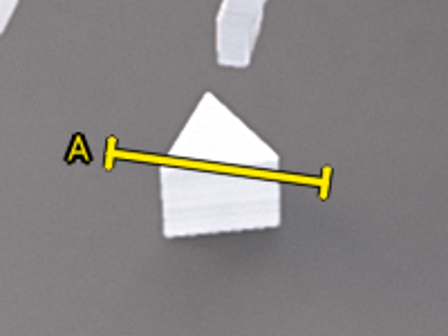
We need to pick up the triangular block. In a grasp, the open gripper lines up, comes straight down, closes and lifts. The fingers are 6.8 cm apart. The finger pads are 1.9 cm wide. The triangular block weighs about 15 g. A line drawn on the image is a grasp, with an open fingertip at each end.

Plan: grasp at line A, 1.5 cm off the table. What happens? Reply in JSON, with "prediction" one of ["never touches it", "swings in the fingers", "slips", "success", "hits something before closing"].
{"prediction": "success"}
